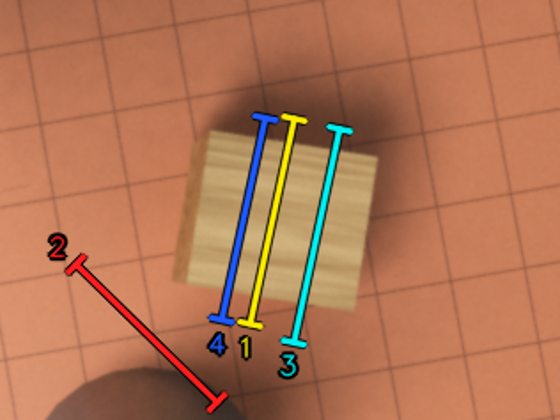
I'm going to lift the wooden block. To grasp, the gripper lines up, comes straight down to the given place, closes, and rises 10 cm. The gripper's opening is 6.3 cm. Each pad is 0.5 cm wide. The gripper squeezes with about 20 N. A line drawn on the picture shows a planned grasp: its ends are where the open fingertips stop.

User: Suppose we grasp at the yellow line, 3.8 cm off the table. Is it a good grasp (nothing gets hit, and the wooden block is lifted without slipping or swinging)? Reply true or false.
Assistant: true
